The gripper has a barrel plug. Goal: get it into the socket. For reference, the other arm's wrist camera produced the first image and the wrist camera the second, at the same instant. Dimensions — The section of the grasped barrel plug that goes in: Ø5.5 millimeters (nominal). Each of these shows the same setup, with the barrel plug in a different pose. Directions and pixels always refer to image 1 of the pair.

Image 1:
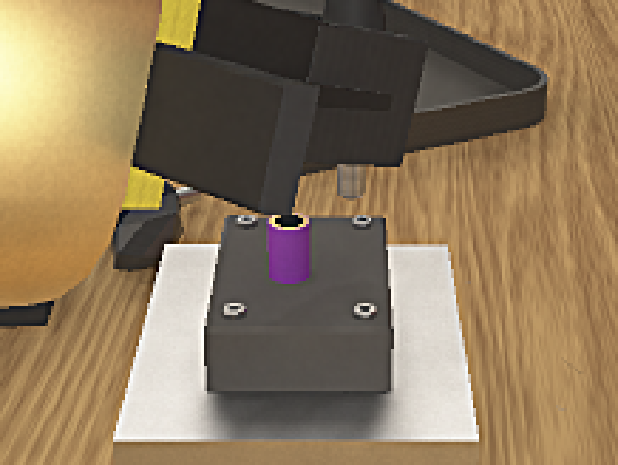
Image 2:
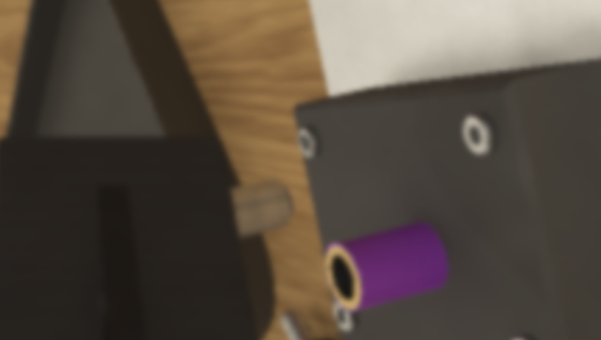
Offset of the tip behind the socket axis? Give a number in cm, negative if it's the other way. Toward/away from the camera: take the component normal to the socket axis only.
-1.1

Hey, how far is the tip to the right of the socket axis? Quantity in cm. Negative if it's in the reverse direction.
1.2
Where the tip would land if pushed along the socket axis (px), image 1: (350, 245)
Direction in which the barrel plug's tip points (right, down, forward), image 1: [-0.02, 0.91, 0.41]

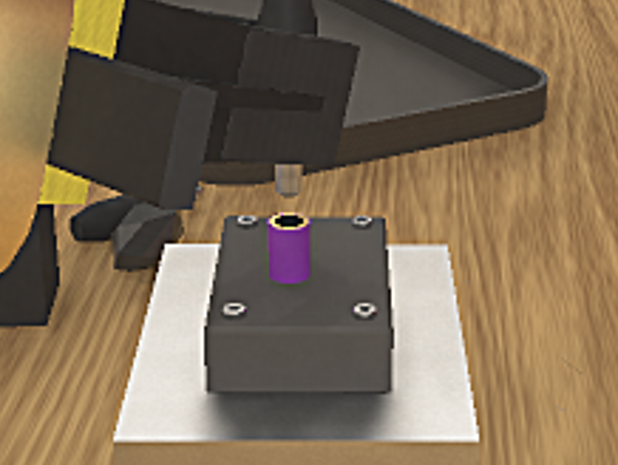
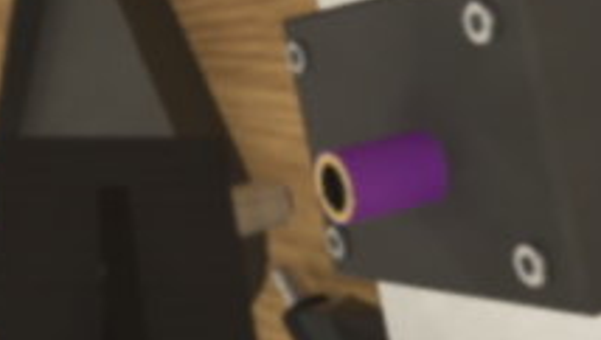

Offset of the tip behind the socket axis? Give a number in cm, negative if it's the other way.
0.0

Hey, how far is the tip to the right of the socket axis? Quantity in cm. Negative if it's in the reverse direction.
0.0
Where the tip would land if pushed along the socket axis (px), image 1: (289, 221)
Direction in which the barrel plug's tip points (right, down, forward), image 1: [-0.02, 0.91, 0.41]

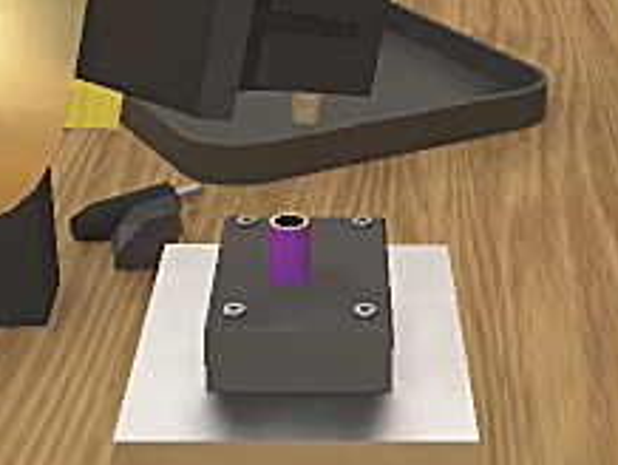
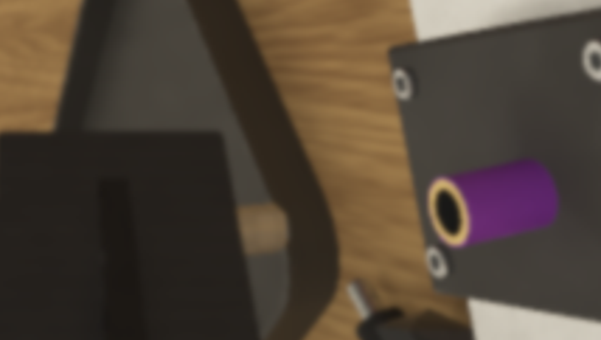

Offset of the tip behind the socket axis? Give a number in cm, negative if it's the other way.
-0.3

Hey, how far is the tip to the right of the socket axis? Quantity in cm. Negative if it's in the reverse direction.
0.3
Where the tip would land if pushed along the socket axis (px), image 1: (304, 226)
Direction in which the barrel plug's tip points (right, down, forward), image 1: [-0.14, 0.86, 0.49]
